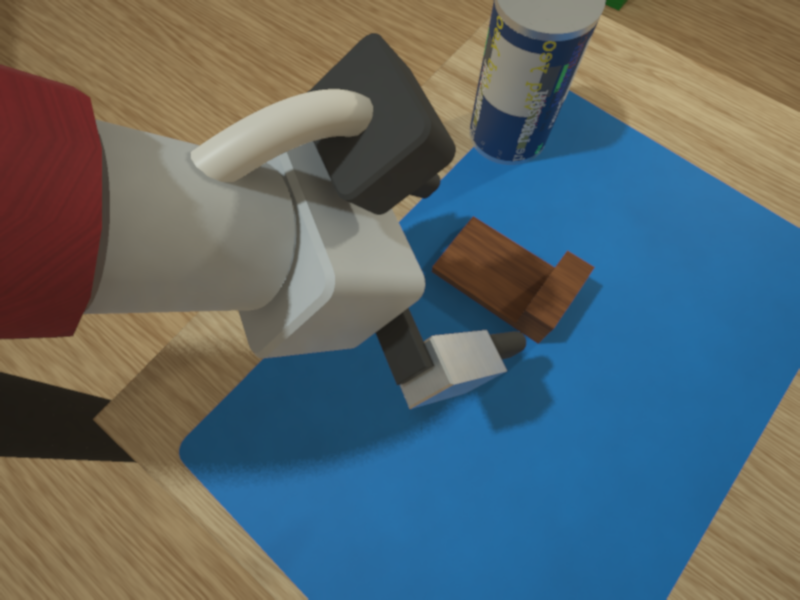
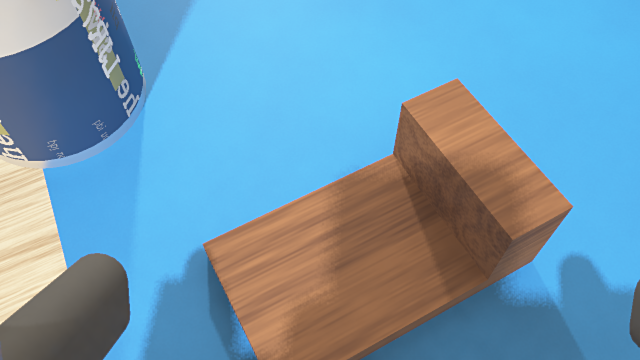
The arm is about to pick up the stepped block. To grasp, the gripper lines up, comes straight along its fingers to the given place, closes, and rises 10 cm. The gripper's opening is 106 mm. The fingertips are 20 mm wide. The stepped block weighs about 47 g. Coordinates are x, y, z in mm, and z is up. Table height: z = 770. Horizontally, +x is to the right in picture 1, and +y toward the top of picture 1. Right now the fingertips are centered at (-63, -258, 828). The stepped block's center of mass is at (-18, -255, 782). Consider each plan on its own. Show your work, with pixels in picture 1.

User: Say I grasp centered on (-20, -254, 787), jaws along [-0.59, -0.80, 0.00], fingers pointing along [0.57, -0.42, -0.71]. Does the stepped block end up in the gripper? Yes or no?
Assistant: Open fingertips: (481, 338) and (559, 227)
Their height above the table: 17 mm
Way in: clear.
Between the pads: nothing. They close 2 mm to the side of it.
Answer: No

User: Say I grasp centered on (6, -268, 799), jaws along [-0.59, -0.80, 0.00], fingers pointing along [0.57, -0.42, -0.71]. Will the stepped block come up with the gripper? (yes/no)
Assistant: Open fingertips: (525, 354) and (603, 236)
Their height above the table: 29 mm
Way in: clear.
The fingers overlap it by 17 mm from their tips.
Width at the pads: 54 mm
Once gripped, the pads press on it head-on.
Weight: about 47 g
Center of mass: (523, 284)
The pads can hold that.
Answer: yes
